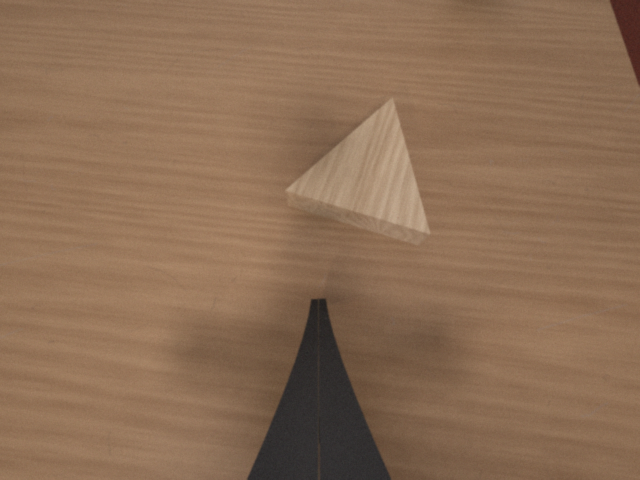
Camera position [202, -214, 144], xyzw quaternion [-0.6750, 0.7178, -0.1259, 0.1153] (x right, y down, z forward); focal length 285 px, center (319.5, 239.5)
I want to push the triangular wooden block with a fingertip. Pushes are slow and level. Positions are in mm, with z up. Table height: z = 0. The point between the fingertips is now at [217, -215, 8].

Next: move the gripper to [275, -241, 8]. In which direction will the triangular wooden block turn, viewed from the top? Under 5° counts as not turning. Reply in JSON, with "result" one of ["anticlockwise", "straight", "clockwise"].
{"result": "straight"}

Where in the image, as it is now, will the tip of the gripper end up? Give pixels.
[359, 194]

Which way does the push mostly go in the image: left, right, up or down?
up
